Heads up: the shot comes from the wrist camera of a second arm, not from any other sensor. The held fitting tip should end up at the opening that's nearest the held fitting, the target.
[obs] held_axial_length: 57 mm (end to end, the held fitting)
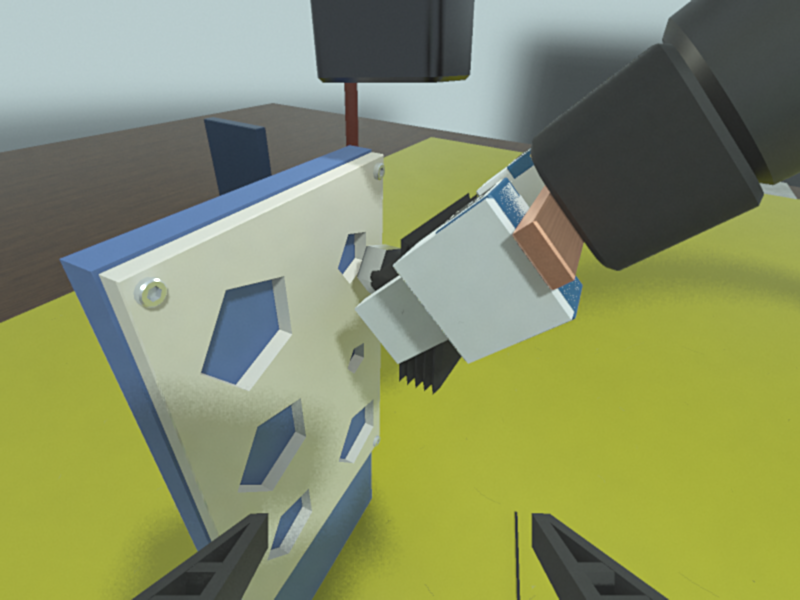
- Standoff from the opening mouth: 6.8 mm
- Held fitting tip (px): (371, 266)
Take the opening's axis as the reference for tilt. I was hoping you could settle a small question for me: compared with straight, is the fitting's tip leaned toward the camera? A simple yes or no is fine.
No
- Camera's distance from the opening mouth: 17.7 cm
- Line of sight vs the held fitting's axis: 61°
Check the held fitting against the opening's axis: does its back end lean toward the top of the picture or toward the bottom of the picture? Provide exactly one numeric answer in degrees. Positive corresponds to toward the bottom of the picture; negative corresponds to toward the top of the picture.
-1
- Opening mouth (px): (353, 256)
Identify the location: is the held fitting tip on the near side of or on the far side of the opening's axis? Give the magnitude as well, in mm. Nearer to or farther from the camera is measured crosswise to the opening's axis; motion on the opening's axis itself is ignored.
4.7 mm to the far side
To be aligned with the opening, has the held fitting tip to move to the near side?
Yes
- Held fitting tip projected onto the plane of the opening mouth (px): (357, 262)
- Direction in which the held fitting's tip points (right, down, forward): [-0.87, -0.25, 0.41]
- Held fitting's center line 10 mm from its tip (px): (391, 271)
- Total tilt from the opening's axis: 4°
